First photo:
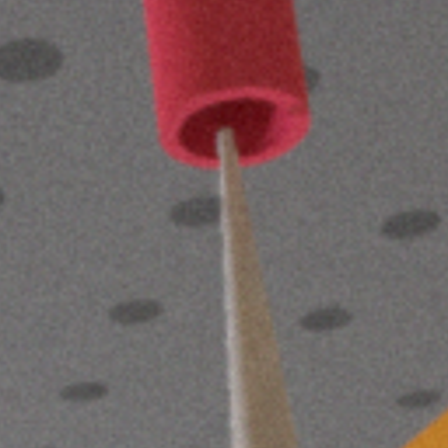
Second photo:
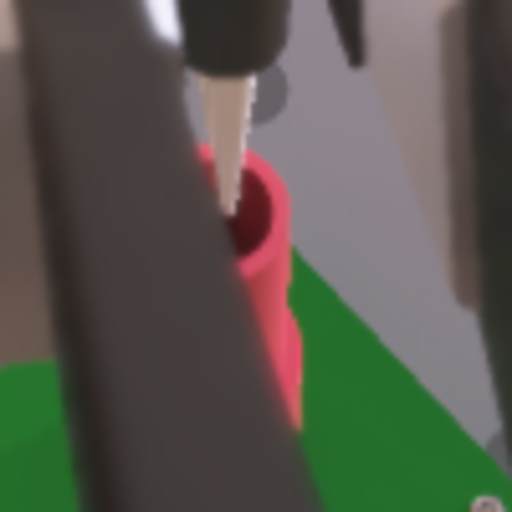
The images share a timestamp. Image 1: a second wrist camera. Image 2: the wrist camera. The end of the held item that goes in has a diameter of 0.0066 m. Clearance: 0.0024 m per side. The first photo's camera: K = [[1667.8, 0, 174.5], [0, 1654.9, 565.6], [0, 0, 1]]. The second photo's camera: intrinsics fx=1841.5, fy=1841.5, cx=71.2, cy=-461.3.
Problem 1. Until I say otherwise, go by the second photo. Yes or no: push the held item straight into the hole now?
Yes. It's lined up and straight, so guide it straight in.
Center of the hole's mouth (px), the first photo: (235, 130)
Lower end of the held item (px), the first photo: (225, 132)
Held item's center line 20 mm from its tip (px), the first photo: (248, 317)
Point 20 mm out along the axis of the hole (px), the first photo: (259, 315)
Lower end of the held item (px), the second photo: (228, 208)
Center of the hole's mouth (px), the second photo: (219, 210)
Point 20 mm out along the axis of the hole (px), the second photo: (217, 122)
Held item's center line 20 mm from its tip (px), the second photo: (227, 120)
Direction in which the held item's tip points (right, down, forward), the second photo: [0.07, 0.69, 0.72]
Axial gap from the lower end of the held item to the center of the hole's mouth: 0.0002 m
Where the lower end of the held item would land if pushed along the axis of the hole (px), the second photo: (228, 209)
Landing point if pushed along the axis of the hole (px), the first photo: (225, 130)
